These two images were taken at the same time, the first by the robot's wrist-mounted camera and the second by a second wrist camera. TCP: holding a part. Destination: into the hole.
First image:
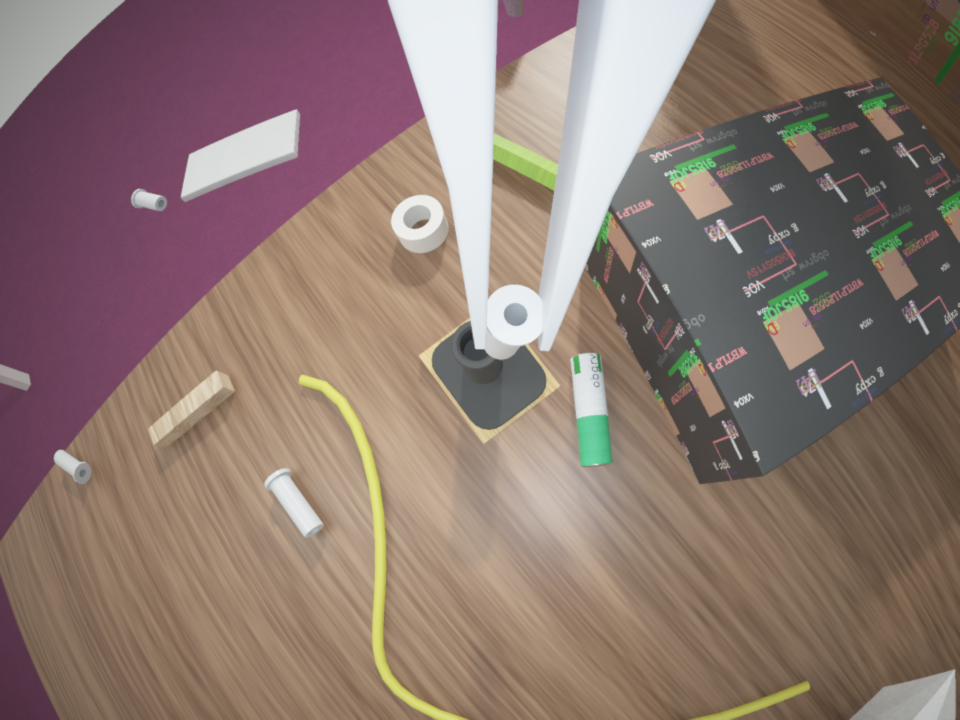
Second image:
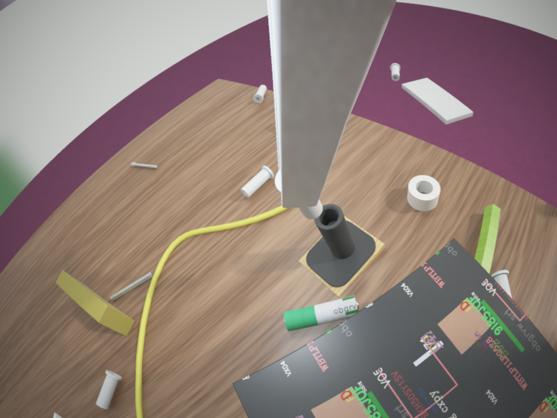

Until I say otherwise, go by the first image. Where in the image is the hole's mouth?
(475, 344)
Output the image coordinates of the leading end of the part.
(500, 341)
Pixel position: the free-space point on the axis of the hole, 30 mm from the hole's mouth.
(469, 325)
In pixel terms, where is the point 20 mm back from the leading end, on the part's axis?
(508, 327)
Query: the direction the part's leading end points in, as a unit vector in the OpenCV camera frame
[-0.06, 0.16, 0.99]
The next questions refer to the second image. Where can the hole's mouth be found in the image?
(328, 216)
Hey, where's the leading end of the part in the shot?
(312, 209)
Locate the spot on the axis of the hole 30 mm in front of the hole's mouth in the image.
(315, 188)
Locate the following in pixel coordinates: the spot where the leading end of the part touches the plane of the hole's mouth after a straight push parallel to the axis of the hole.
(324, 231)
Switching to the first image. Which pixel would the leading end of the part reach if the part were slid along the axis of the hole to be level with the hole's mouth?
(502, 355)
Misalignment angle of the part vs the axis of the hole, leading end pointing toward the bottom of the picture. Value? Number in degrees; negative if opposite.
0
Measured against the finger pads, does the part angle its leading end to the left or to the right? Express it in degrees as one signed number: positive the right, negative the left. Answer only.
-4
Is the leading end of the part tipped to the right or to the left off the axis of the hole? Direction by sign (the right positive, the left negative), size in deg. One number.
-7
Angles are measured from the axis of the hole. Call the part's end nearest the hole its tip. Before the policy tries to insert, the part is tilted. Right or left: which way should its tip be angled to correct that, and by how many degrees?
Right, 7 degrees
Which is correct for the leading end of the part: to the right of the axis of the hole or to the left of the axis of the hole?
Right
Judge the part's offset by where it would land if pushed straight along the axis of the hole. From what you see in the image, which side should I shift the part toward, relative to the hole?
The left
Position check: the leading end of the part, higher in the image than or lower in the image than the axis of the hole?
Lower
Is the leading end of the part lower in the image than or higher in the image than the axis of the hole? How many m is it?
0.0044 m lower
